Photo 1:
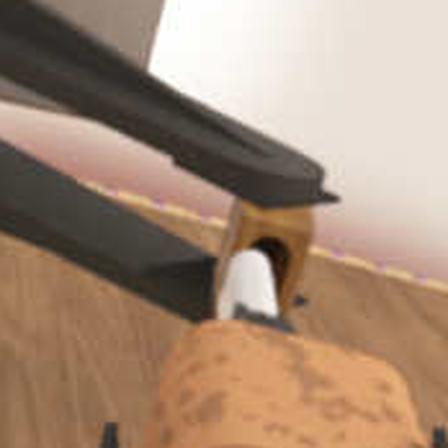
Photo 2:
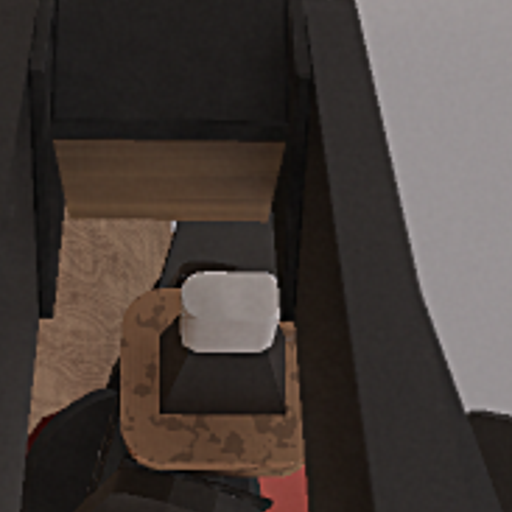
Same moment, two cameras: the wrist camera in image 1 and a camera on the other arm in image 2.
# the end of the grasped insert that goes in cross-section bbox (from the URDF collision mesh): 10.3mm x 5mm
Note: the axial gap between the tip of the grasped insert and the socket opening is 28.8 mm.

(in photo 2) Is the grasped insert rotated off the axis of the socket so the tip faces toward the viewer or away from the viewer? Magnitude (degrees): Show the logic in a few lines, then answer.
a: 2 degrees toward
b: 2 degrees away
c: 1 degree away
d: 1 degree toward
Tip at [232, 295]
50 mm back along its center line: [223, 370]
If it were straight, that would be at [215, 384]
The difference has a component of 13.7 px away from the viewer
At about 7.81 px/mm, that's 13.7 / 7.81 = 1.8 mm
Its tail end leans asin(1.8 / 50) = 2° that way, so its tip points toward the viewer
So: a
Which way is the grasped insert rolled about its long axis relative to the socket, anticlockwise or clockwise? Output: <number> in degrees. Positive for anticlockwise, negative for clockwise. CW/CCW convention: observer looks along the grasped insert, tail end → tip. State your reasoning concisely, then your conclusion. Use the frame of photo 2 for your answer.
Across its tip, its midline runs from [182, 295] to [281, 295]
Matched to the socket, that would run from [182, 295] to [281, 296]
So it's rolled about 0°
So: 0
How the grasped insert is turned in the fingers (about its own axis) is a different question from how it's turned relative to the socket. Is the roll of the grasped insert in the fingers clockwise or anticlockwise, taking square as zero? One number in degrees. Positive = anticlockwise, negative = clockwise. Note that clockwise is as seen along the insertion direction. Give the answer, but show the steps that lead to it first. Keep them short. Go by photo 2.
Across its tip, its midline runs from [182, 295] to [281, 295]
Square in the fingers, that would run from [184, 282] to [279, 309]
So it's rolled about 16° clockwise
So: -16
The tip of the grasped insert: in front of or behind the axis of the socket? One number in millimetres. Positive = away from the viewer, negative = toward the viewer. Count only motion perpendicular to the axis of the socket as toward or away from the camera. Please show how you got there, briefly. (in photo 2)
Photo 2: tip at [232, 295], socket at [169, 159]
Photo 1: tip at [242, 289], socket at [263, 274]
Let g be the gap along the axis, d the offset away from photo 2's camera, and s the offset to the right in photo 2
s ≈ 6.7 mm
In photo 2 it looks 13.4 mm out along the axis: 0.3 g - 0.95 d + 0.08 s = 13.4
In photo 1 it looks 1.7 mm out along the axis: 0.31 g + 0.22 d - 0.93 s = 1.7
Solving: g = 28.8 mm, d = -4.5 mm
So: -4.5
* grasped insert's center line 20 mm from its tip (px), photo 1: [249, 345]
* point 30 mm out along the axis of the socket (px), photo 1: [265, 349]
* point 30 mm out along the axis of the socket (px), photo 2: [167, 250]
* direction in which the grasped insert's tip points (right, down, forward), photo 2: [-0.01, -0.31, -0.95]
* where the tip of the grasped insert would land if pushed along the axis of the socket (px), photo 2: [246, 216]
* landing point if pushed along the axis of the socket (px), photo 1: [243, 223]
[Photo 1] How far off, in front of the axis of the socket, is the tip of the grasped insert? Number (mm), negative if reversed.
7.5
